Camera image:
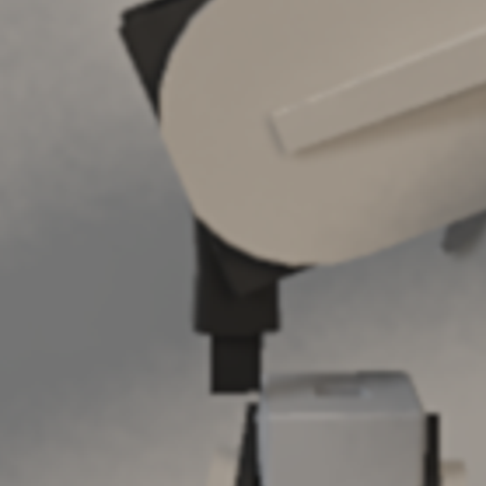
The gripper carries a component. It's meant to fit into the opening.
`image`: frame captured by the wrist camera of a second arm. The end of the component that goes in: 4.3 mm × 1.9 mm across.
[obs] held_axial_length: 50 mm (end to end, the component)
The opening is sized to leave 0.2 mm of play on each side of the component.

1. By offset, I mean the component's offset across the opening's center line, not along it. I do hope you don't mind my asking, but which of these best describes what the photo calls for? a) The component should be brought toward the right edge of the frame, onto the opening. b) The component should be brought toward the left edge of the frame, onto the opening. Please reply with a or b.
a
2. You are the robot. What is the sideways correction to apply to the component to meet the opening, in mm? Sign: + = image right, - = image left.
+8.7 mm
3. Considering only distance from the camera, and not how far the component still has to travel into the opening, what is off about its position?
It is too close to the camera
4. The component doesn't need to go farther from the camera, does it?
Yes, it does.
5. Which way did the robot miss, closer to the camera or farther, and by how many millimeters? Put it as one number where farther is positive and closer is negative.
-1.6 mm
